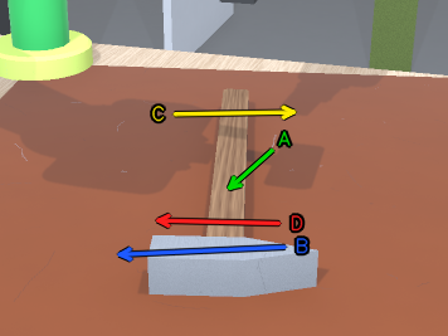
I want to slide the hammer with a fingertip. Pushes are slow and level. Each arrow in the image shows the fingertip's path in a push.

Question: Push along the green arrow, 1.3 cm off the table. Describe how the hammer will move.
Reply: It slides, and turns counterclockwise by about 15° (seen from above).
